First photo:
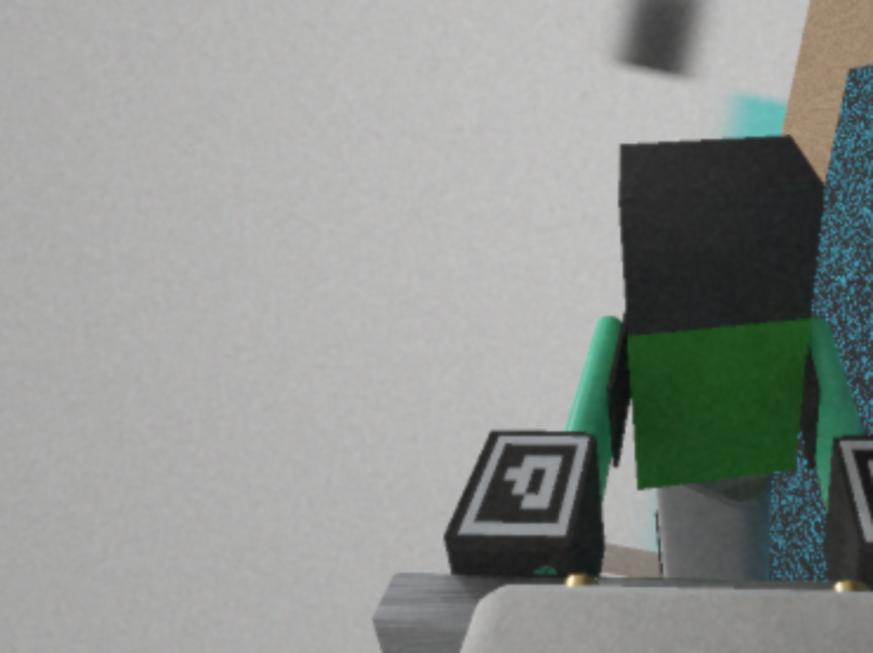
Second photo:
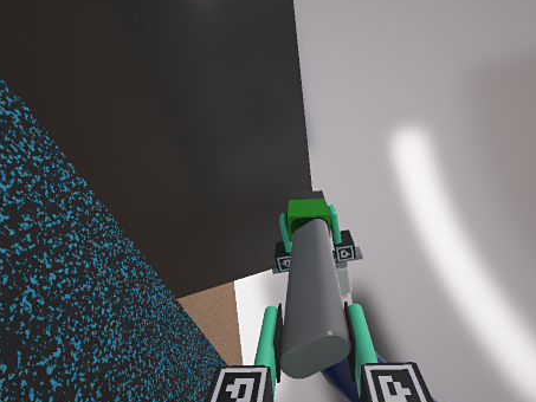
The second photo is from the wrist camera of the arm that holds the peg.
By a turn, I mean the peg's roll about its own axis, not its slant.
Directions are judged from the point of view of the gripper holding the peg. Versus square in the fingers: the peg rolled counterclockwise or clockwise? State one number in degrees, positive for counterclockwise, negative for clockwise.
31
